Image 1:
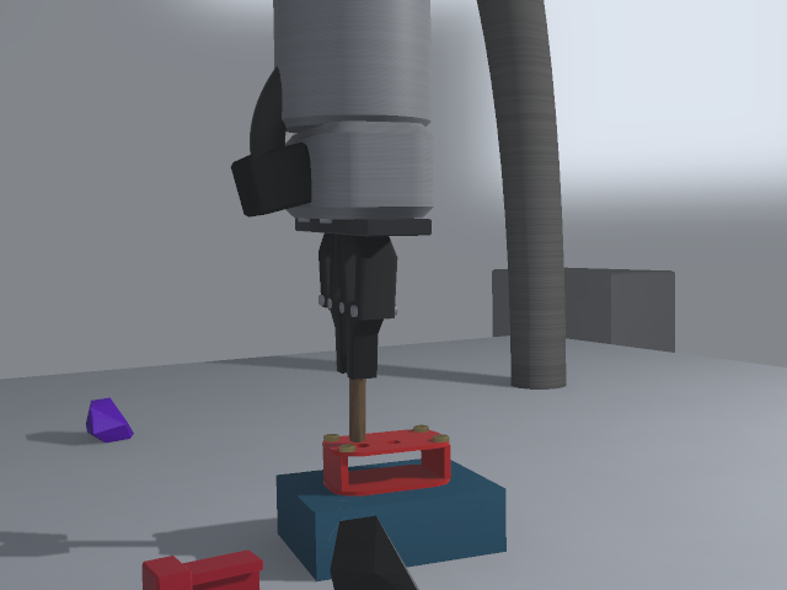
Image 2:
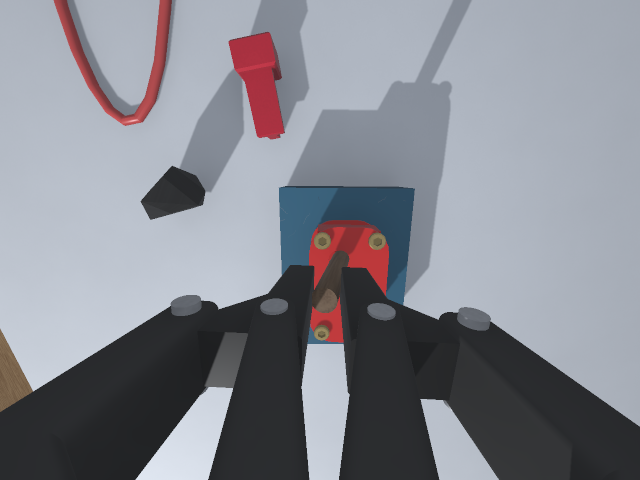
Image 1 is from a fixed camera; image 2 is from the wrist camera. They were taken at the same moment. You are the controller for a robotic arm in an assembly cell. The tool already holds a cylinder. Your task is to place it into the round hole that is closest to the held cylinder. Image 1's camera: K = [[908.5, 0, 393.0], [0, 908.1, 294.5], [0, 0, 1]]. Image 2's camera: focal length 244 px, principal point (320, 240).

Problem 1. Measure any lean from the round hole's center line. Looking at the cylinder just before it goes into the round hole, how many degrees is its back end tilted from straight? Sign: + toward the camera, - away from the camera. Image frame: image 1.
+11°

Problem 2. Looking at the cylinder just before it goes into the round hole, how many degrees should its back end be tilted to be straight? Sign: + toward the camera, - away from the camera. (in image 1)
-11°

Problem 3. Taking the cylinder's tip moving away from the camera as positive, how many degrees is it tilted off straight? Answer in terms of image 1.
11°

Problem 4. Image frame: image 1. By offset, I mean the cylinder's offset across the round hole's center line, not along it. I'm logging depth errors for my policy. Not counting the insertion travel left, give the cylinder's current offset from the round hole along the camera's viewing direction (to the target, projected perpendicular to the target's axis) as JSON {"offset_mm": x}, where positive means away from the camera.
{"offset_mm": 0.8}

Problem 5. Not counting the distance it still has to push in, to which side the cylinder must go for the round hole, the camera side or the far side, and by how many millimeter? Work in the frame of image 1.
To the camera side, 0.8 mm.

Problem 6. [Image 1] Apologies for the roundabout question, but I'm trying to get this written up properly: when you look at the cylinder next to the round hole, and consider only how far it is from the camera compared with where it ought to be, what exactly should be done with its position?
Move it closer to the camera

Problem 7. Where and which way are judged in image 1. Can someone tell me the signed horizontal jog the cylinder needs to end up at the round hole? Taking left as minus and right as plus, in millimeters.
+1.3 mm

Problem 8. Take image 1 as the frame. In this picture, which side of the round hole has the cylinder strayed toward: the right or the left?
It has strayed toward the left.
